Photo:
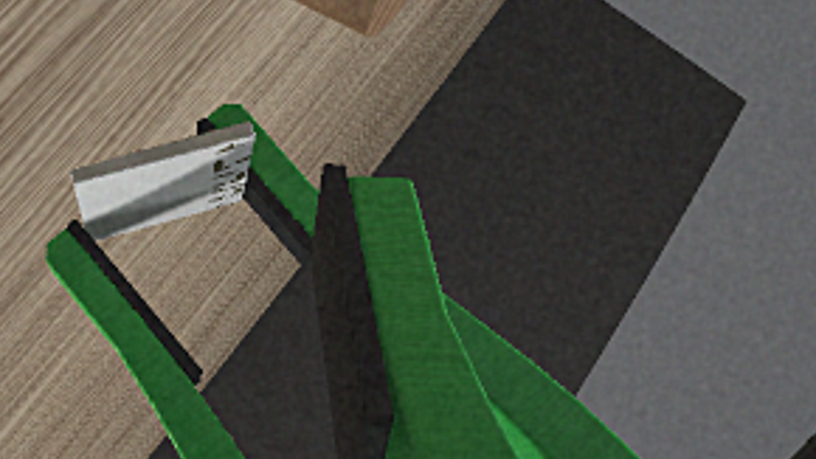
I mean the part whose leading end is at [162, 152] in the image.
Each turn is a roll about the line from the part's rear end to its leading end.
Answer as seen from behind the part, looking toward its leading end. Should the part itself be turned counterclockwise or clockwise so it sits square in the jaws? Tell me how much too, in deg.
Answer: 24° clockwise
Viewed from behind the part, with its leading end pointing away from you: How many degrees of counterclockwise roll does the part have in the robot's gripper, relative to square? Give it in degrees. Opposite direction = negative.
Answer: 24
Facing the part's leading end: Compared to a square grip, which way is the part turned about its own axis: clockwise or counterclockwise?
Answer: clockwise
